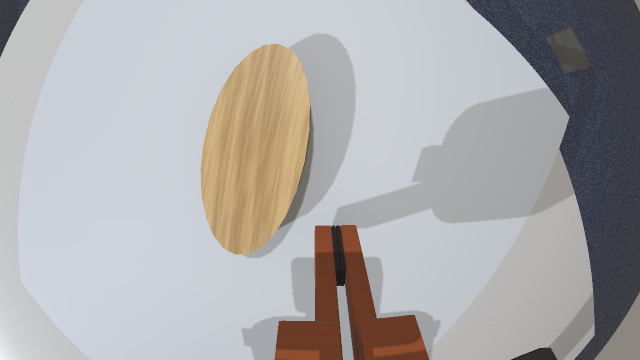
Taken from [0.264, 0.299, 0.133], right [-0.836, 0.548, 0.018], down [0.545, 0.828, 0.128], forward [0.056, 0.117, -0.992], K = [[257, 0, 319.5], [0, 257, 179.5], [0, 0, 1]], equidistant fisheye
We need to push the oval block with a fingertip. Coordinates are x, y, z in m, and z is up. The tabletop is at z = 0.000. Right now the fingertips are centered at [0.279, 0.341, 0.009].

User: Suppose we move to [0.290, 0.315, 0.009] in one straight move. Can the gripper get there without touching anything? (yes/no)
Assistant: no

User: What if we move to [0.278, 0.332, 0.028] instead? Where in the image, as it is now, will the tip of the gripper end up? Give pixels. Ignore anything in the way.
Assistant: [330, 230]

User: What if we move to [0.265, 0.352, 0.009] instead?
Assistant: [369, 236]

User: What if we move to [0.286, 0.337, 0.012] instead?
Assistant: [319, 236]

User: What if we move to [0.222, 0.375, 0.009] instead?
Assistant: [452, 224]
